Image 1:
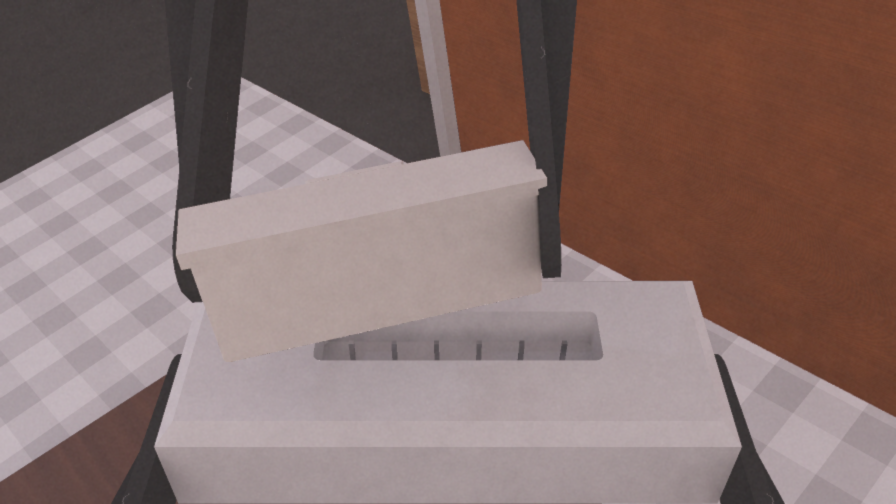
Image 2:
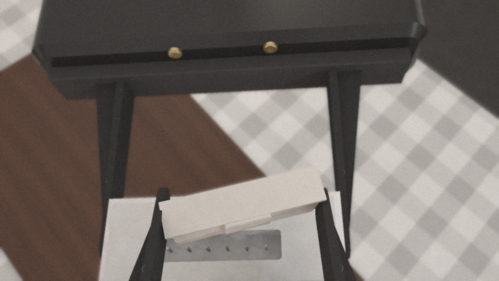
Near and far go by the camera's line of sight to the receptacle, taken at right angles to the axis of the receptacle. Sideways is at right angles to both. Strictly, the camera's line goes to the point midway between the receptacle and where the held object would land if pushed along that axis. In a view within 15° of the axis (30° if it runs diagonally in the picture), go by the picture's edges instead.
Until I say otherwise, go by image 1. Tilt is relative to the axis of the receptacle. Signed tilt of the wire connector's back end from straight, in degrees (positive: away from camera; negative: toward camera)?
+7°

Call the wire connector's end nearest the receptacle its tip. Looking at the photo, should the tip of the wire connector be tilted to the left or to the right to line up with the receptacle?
To the left.

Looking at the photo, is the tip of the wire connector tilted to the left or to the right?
To the right.

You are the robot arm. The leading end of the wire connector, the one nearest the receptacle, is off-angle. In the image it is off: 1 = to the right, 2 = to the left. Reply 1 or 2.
1

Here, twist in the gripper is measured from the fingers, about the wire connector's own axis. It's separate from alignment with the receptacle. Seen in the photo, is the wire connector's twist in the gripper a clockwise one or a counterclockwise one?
It's a counterclockwise twist.

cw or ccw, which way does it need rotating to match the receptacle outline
cw

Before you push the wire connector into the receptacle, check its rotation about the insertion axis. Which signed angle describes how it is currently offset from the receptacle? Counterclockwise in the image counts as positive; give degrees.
+13°

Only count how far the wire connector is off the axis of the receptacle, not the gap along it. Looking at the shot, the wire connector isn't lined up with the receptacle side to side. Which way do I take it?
Right

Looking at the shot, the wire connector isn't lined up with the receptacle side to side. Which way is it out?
Left

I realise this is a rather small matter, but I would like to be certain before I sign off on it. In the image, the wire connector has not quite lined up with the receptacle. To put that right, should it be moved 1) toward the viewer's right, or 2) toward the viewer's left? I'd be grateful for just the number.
1

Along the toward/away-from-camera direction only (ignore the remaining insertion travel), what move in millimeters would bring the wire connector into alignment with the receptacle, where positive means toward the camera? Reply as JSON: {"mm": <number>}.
{"mm": -5.7}

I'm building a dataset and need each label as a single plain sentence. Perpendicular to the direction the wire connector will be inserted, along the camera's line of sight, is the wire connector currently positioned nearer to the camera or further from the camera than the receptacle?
It is positioned nearer to the camera.

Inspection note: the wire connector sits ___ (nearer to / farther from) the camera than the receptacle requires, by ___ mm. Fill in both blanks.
Nearer to, 5.7 mm
